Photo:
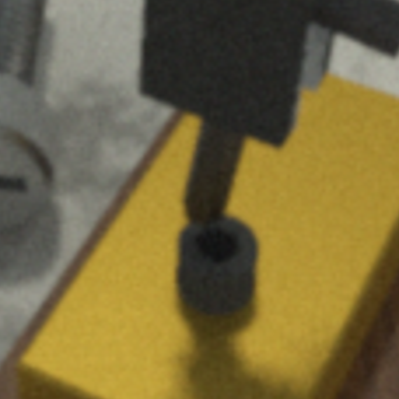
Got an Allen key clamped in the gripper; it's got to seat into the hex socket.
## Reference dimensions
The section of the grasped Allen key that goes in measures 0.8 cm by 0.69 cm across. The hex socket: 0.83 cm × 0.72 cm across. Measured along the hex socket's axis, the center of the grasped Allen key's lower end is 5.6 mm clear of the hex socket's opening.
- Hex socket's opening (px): x=217, y=244
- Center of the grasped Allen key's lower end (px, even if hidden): x=202, y=209
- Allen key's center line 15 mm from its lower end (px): x=215, y=159
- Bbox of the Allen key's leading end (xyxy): [184, 194, 220, 226]
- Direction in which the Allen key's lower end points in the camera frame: [-0.06, 0.64, 0.77]
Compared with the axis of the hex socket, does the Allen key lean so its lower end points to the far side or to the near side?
Far side
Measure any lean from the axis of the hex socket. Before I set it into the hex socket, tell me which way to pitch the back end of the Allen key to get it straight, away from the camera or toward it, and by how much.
Away from the camera by 7°
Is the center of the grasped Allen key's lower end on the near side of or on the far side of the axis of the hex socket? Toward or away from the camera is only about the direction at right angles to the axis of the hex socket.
Far side
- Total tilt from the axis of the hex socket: 10 degrees
